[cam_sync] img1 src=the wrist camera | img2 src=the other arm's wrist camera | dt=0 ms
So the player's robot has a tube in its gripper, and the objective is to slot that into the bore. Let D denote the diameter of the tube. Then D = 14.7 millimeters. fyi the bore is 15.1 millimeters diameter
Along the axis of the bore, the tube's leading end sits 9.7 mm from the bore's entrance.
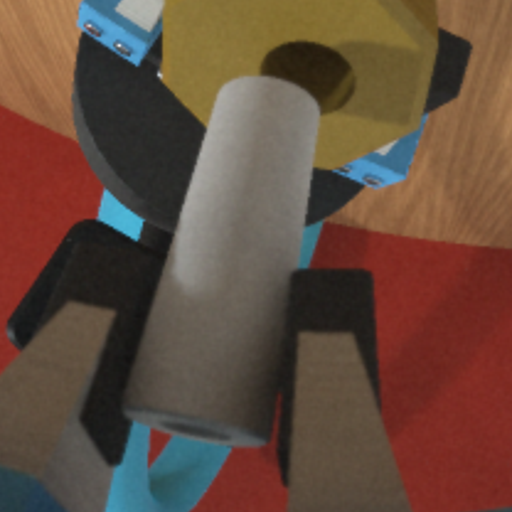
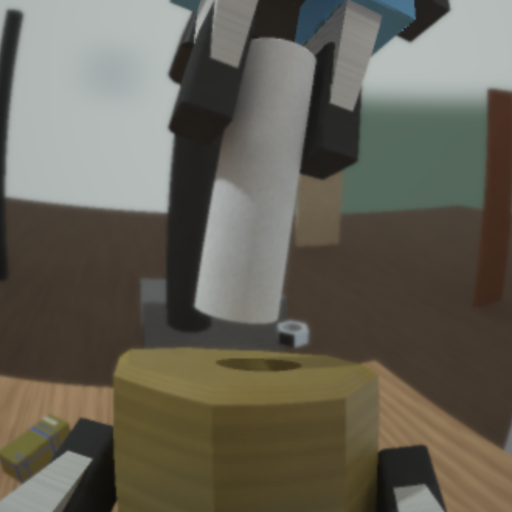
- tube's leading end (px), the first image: (268, 108)
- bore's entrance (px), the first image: (307, 79)
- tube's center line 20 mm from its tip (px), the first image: (242, 221)
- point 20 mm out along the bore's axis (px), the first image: (282, 161)
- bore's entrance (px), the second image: (258, 364)
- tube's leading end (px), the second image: (236, 311)
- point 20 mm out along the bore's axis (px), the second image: (261, 257)
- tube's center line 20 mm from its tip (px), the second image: (252, 203)
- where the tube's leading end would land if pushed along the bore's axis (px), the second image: (235, 363)
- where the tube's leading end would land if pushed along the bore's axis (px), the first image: (281, 72)
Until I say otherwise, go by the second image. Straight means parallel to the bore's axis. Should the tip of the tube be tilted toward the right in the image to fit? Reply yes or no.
yes
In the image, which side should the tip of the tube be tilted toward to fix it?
Right
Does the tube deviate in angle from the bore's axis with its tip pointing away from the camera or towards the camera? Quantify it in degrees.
away, 11 deg
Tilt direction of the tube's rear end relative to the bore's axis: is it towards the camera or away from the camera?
towards
